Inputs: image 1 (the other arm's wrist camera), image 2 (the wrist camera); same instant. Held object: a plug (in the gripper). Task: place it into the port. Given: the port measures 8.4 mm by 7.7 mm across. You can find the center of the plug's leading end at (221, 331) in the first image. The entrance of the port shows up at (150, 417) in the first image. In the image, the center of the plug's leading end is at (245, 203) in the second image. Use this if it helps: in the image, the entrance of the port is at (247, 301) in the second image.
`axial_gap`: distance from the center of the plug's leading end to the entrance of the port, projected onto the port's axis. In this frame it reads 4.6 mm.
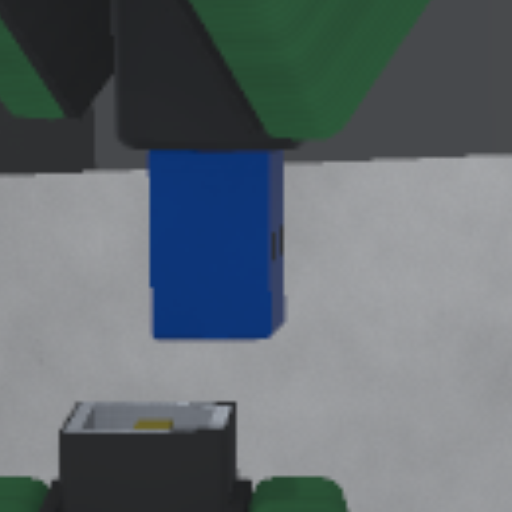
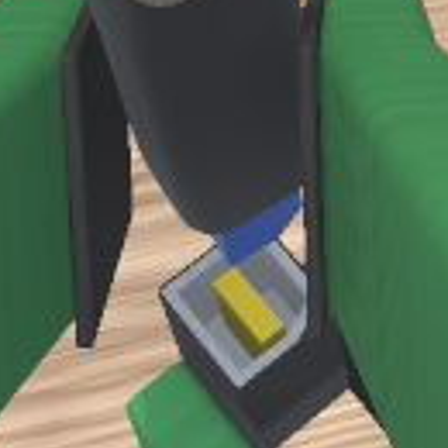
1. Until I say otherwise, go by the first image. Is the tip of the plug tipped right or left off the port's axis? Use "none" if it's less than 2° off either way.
none
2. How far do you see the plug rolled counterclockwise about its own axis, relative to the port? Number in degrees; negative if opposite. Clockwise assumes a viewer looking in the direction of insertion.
-6
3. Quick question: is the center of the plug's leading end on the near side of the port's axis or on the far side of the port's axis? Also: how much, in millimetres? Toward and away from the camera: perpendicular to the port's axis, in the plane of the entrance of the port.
far side, 4.8 mm
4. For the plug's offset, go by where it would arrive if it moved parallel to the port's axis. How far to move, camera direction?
4.8 mm toward the camera.
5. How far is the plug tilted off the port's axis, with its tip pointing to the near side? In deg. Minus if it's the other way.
0
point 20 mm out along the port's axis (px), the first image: (145, 93)
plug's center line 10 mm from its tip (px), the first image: (218, 174)
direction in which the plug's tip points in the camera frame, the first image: [-0.01, 0.98, 0.18]
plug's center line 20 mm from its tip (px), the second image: (222, 109)
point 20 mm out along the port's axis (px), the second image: (225, 217)
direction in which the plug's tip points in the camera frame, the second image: [-0.05, 0.47, 0.88]
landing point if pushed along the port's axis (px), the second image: (249, 222)
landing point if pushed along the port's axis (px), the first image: (221, 402)
